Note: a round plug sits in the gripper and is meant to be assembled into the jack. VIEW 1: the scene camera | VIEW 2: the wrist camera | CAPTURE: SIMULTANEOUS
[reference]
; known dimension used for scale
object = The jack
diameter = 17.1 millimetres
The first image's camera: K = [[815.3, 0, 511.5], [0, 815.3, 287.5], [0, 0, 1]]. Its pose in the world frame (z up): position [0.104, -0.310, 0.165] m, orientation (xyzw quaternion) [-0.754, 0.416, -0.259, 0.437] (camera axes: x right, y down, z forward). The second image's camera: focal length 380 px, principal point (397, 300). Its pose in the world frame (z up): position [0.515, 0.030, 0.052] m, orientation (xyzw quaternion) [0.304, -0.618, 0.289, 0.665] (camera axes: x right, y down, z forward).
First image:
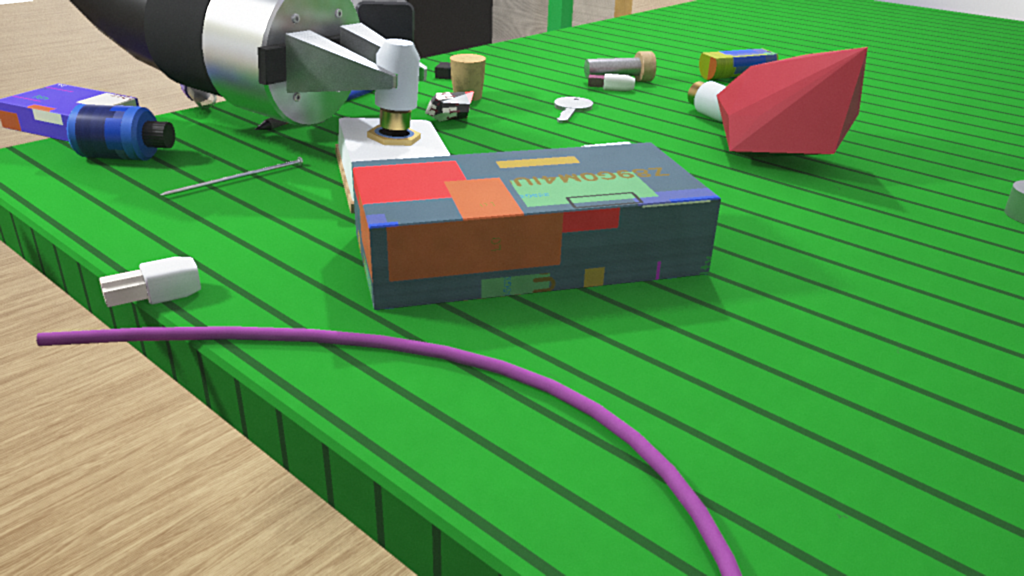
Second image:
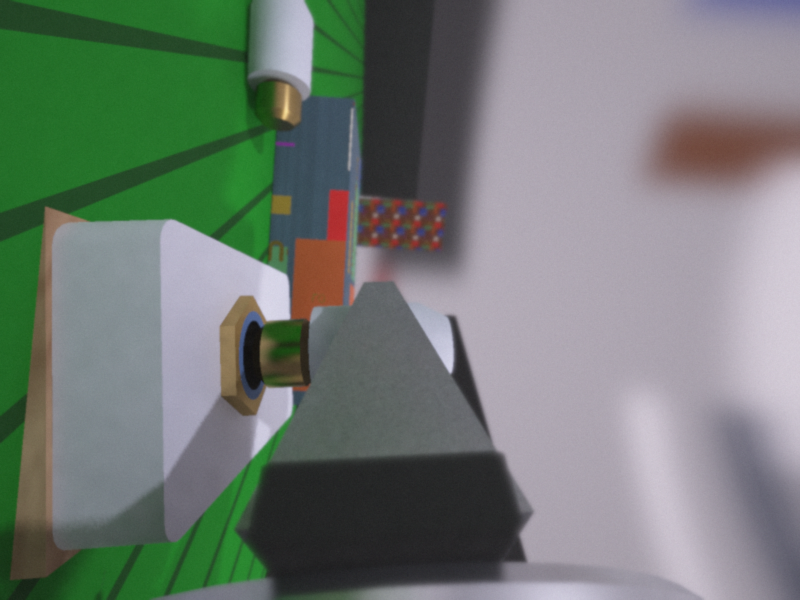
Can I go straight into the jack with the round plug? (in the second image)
Yes. It's lined up and straight, so slide it straight in.
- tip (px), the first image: (394, 129)
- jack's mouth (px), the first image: (394, 132)
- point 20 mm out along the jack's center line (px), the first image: (396, 96)
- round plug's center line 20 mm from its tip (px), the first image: (396, 93)
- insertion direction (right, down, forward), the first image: [-0.11, 0.88, 0.46]
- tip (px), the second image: (260, 354)
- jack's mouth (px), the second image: (254, 354)
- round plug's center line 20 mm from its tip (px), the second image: (341, 350)
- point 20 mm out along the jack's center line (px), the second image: (335, 350)
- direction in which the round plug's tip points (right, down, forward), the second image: [-1.00, 0.04, -0.05]
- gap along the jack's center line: 1 mm
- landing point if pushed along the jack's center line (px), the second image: (254, 354)
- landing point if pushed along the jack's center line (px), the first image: (394, 132)
